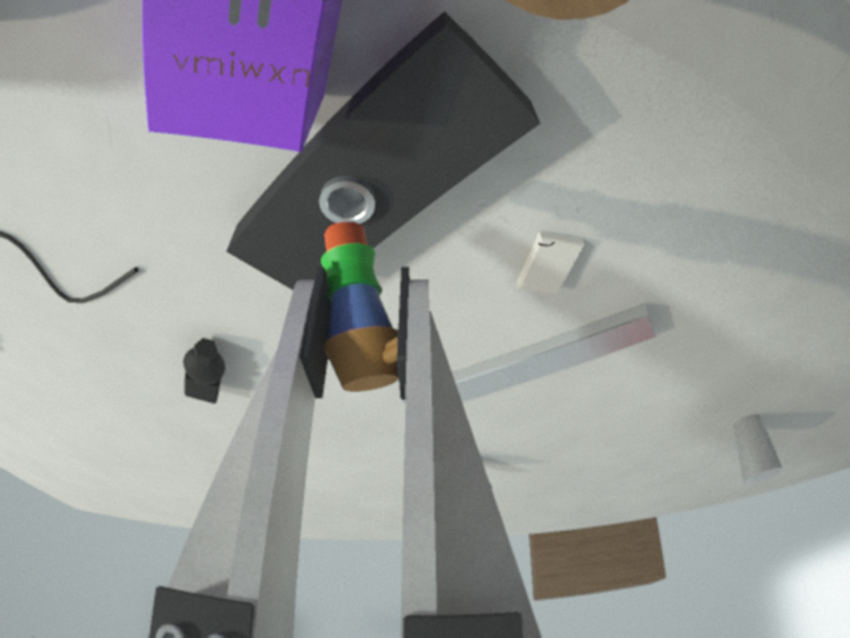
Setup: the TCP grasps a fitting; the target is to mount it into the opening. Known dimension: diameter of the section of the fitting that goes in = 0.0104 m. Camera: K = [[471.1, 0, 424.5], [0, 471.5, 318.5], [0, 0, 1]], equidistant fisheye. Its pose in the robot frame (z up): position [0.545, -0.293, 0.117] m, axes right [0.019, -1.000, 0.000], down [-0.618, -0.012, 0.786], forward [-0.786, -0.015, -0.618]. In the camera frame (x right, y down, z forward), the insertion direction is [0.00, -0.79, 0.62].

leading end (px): (344, 231)
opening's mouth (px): (346, 204)
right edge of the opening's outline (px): (366, 207)
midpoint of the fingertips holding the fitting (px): (366, 290)
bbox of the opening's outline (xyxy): [327, 188, 366, 219]
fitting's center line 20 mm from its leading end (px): (355, 301)
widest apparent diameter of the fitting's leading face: 38 px
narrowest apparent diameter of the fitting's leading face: 20 px
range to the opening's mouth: 13.0 cm
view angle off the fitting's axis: 57 degrees
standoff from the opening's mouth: 10 mm
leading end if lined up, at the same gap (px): (342, 226)
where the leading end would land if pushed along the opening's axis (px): (348, 208)
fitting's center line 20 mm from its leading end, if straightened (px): (334, 289)
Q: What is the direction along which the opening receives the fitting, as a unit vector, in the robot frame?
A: [0.00, 0.00, -1.00]
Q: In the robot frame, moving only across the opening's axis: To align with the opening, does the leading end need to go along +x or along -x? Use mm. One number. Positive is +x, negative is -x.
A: 2
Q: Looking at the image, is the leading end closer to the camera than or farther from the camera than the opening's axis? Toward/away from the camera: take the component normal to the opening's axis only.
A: farther
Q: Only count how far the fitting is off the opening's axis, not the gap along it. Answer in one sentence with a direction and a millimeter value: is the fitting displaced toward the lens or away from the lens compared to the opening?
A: It is displaced 2 mm away from the lens.
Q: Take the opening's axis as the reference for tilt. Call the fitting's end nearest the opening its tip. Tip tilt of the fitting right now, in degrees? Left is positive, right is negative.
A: +16°
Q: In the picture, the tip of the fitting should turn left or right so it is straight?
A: right
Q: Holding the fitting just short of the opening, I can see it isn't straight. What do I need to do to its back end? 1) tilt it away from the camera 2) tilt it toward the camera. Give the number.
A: 2
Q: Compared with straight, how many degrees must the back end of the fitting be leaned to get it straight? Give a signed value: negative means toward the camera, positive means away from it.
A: -14°
